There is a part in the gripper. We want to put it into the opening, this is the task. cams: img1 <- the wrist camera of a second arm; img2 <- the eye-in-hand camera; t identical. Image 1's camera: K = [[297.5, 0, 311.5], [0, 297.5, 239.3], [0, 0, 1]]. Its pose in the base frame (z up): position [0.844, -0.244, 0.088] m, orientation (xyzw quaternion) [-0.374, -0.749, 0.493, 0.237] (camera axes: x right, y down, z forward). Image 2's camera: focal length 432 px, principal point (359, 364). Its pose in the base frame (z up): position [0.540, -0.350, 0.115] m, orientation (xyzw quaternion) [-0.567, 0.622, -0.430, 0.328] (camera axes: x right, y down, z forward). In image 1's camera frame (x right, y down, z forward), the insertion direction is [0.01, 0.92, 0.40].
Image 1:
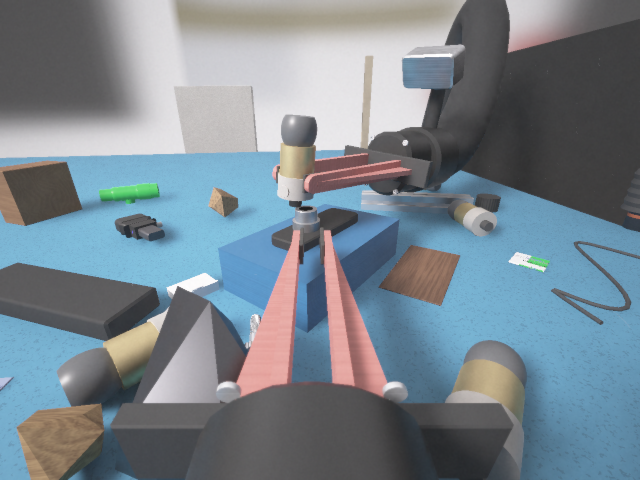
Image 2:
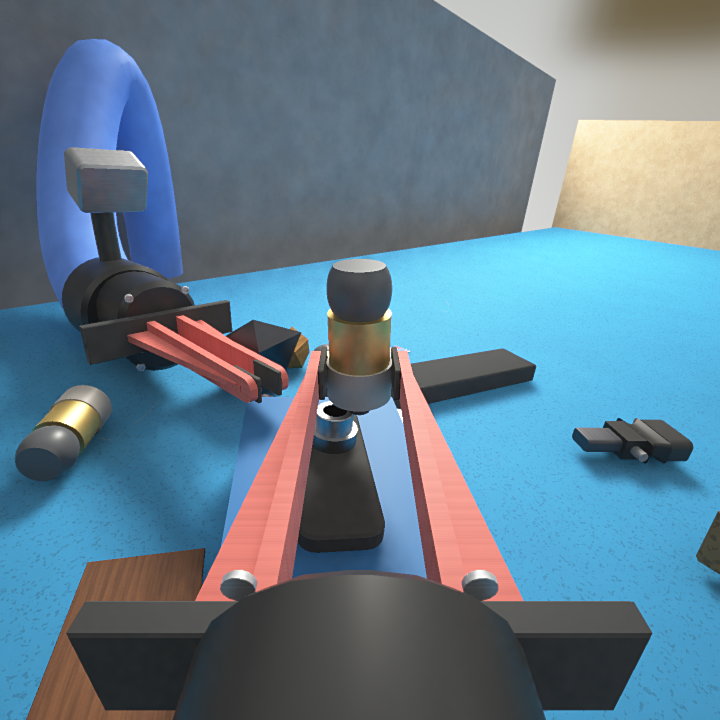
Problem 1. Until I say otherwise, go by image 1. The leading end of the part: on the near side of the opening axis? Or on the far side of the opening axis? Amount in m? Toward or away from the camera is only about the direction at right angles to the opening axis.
far side, 0.007 m
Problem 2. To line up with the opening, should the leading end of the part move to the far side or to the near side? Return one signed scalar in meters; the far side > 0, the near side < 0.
-0.007
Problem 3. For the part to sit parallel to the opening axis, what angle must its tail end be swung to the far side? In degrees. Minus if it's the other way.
+2
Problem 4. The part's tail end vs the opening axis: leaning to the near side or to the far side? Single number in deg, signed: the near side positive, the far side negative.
+2
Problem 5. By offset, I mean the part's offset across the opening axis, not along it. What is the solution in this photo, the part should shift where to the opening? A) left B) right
B
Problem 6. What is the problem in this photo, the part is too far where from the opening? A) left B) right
A
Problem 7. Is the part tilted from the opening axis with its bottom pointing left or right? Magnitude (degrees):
left, 5°
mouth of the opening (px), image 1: (306, 208)
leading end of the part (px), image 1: (295, 205)
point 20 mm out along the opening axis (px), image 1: (305, 179)
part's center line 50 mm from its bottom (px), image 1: (299, 131)
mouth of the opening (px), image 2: (334, 410)
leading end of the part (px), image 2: (359, 409)
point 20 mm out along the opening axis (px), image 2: (337, 365)
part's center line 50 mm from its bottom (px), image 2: (359, 290)
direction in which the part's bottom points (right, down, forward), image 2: [0.00, 0.89, 0.46]
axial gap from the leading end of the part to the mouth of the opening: 0.001 m
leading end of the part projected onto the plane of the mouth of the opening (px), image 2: (359, 410)
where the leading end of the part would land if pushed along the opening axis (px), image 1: (295, 206)
